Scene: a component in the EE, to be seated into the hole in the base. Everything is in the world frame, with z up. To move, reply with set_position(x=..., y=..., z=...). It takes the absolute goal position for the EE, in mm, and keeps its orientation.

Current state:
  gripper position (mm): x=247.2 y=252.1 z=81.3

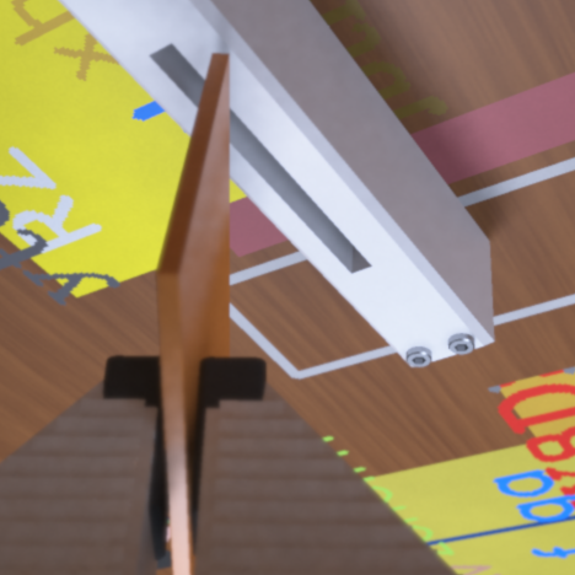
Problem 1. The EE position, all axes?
x=247.2 y=252.1 z=81.3
